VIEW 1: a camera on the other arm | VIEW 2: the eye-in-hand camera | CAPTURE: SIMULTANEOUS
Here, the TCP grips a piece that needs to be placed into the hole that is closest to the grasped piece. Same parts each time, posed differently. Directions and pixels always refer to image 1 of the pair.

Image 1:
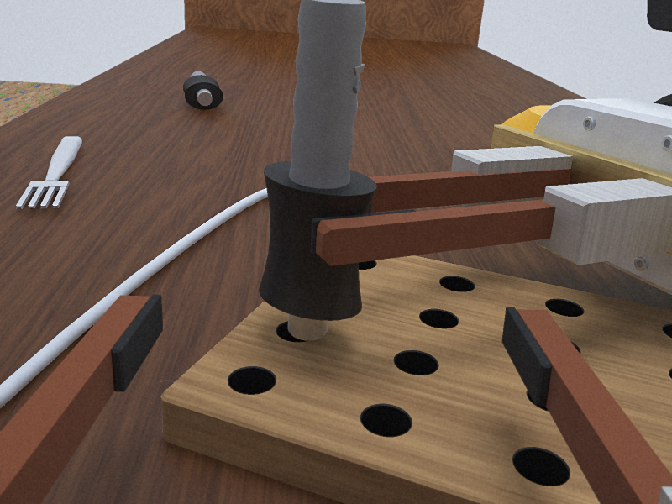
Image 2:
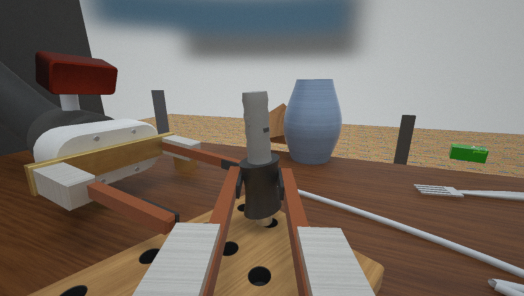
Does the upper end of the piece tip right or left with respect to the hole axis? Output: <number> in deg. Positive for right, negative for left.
1

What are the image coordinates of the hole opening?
(297, 330)

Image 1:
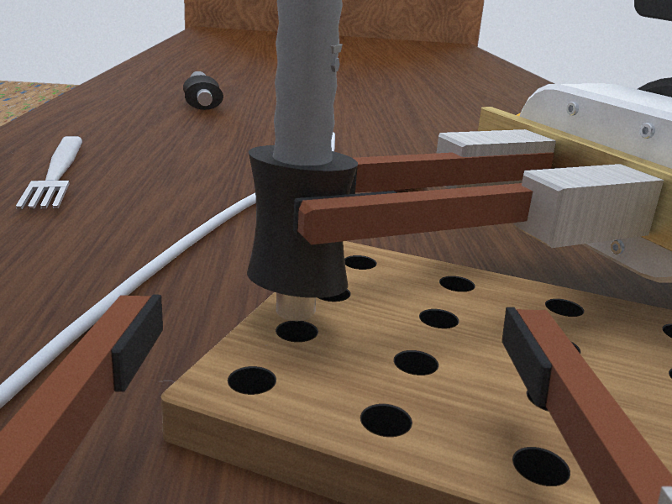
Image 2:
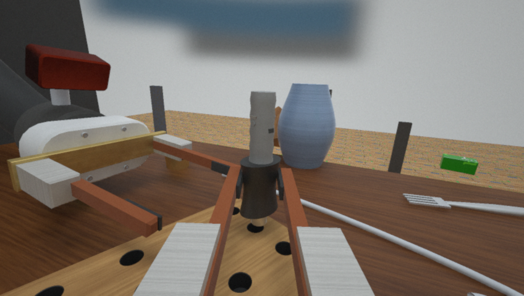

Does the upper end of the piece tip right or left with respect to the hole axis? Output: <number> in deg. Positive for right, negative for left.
0

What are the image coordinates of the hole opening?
(297, 330)

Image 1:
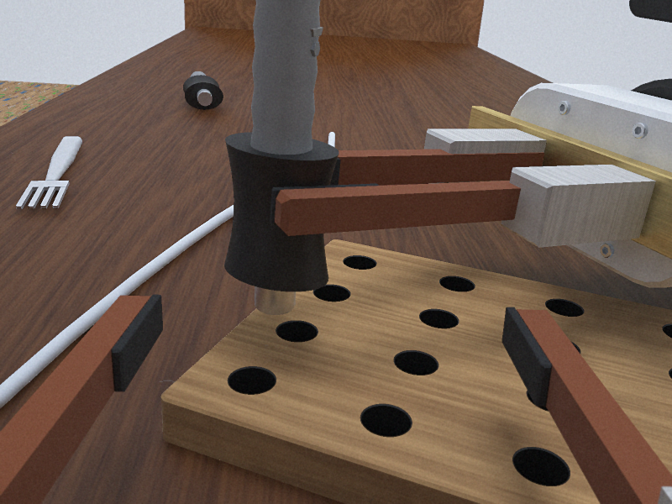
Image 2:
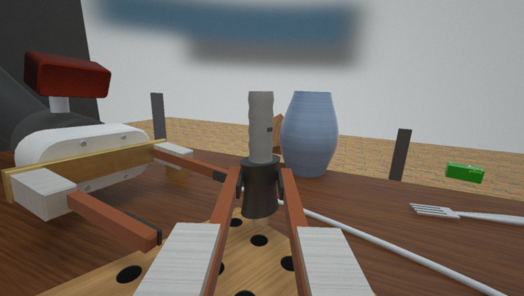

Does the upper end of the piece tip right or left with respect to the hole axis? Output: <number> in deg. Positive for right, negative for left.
1

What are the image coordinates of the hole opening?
(297, 330)

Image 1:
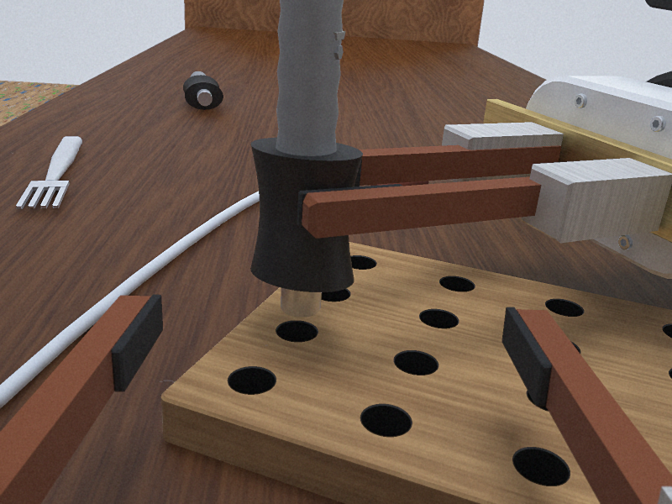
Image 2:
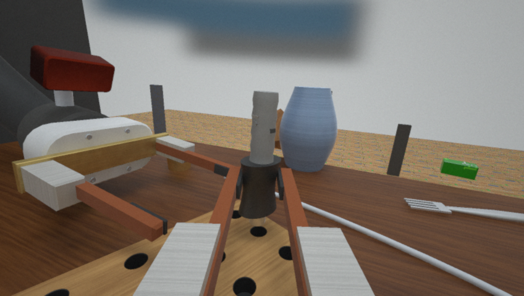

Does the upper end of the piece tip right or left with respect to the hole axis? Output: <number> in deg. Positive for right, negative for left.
-1

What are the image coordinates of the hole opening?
(297, 330)

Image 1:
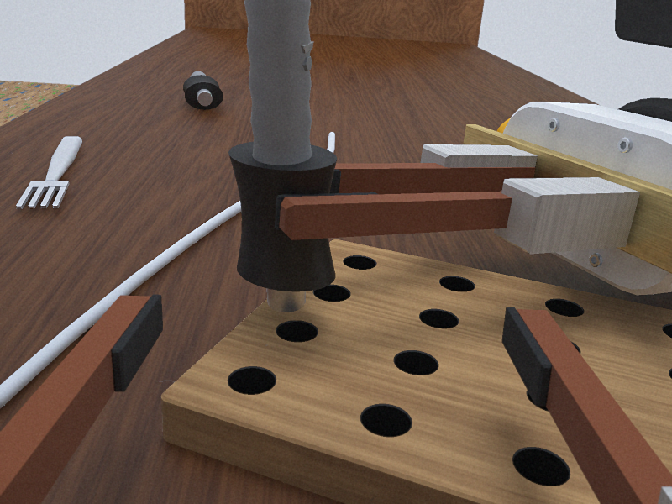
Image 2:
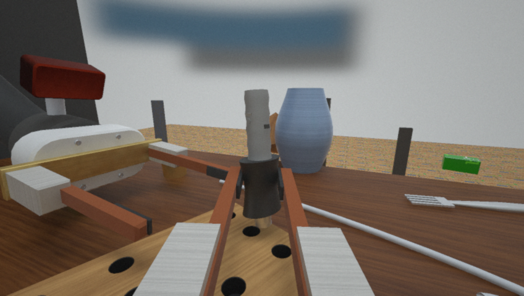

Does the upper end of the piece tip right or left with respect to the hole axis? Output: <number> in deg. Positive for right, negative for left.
-3

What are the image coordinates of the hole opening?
(297, 330)

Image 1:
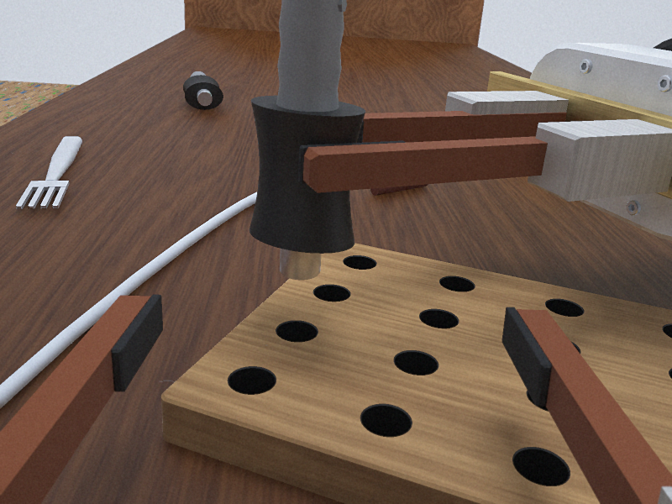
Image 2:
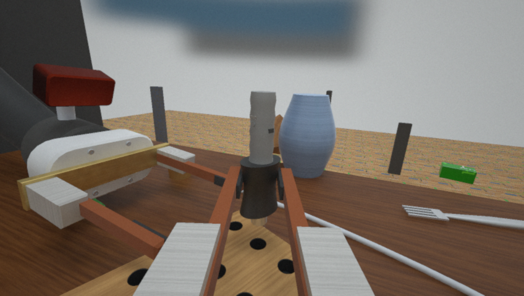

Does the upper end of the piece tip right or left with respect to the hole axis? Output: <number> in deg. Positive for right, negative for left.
0

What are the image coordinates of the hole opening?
(297, 330)
